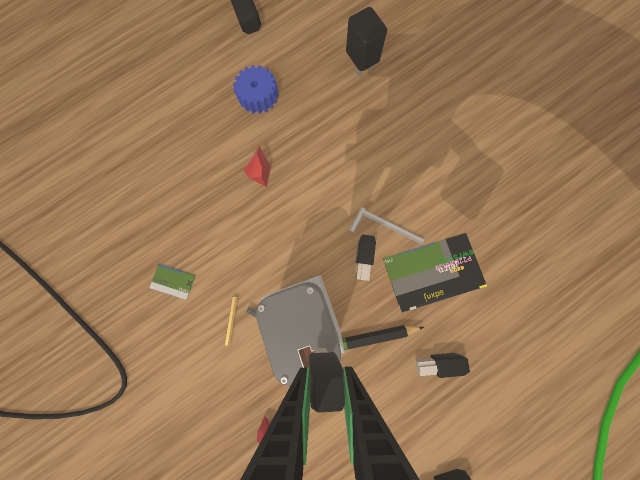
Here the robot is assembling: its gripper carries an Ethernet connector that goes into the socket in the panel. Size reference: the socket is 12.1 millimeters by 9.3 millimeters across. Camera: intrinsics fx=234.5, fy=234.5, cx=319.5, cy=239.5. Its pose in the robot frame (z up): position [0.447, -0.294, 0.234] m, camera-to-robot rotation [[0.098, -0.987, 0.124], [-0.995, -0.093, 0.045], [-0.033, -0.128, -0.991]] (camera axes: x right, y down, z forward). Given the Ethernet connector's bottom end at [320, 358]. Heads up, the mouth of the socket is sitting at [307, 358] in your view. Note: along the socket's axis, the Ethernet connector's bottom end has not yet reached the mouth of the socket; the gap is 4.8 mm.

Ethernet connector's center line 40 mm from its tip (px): [328, 392]
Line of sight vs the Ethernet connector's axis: 17.8°
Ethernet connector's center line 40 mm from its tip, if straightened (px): [317, 396]
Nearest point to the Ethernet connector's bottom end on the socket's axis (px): [306, 361]
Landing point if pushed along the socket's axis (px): [320, 355]

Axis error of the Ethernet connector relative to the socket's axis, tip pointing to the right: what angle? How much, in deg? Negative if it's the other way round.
-5.9

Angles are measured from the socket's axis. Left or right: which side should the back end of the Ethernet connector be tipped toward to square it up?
Left

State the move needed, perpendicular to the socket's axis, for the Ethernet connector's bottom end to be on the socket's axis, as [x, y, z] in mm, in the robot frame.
[-2.3, 7.7, 0.0]

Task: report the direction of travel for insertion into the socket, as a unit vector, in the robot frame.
[0.00, 0.00, -1.00]

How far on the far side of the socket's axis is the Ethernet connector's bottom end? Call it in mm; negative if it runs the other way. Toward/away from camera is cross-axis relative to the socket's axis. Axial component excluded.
-3

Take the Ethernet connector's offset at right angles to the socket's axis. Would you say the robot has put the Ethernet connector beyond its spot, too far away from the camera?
No

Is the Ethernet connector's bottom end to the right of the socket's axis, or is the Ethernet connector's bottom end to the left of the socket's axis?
Right

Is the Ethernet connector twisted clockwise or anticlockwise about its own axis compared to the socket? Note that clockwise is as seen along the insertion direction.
Clockwise

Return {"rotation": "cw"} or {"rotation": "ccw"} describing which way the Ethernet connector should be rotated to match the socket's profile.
{"rotation": "ccw"}

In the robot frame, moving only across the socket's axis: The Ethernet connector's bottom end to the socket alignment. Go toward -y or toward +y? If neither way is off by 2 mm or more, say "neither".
+y

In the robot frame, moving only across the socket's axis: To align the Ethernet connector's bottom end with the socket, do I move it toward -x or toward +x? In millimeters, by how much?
-x, 2 mm

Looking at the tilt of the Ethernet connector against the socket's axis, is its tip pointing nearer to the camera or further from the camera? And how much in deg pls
Further, 3.3°

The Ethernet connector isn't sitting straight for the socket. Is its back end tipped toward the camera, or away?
Toward
